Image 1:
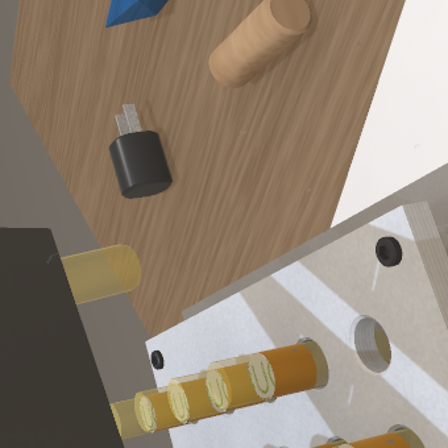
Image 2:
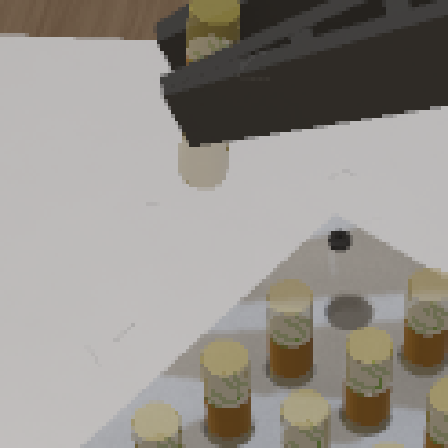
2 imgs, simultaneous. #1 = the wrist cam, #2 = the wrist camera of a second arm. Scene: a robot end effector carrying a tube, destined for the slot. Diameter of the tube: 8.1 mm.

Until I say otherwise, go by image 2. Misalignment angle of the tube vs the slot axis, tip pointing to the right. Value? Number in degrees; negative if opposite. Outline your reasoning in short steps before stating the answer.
Tip at (202, 174)
30 mm back along its center line: (213, 27)
If it were straight, that would be at (191, 28)
The difference has a component of 22.3 px to the right
At about 6.39 px/mm, that's 22.3 / 6.39 = 3.5 mm
Its tail end leans asin(3.5 / 30) = 7° that way, so its tip points to the left
Final answer: -7

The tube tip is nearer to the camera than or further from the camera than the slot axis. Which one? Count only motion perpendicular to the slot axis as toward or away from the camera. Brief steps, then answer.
Image 2: tip at (202, 174), slot at (349, 310)
Image 1: tip at (129, 266), slot at (369, 345)
Let g be the gap along the axis, d the offset away from image 2's camera, and s the offset to the right in image 2
s ≈ -25.8 mm
In image 2 it looks 22.3 mm out along the axis: 0.67 g + 0.74 d + 0.05 s = 22.3
In image 1 it looks 33.6 mm out along the axis: 0.8 g - 0.43 d - 0.41 s = 33.6
Solving: g = 30.9 mm, d = 3.9 mm
Final answer: Further

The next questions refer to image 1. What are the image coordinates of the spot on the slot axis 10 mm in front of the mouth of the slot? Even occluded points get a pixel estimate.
(316, 357)

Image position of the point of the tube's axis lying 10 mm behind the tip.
(78, 278)

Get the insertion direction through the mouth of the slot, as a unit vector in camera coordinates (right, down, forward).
[0.94, -0.13, 0.31]

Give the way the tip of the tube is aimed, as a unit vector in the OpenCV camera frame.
[0.89, -0.18, 0.41]

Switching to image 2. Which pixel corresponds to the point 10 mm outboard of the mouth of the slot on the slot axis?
(350, 272)

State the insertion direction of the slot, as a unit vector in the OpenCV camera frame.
[-0.01, 0.52, 0.86]

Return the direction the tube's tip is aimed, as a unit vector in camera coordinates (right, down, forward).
[-0.12, 0.53, 0.84]

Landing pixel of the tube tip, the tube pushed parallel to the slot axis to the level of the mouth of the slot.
(212, 298)

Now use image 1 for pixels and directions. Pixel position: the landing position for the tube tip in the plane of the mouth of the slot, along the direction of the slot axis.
(283, 240)
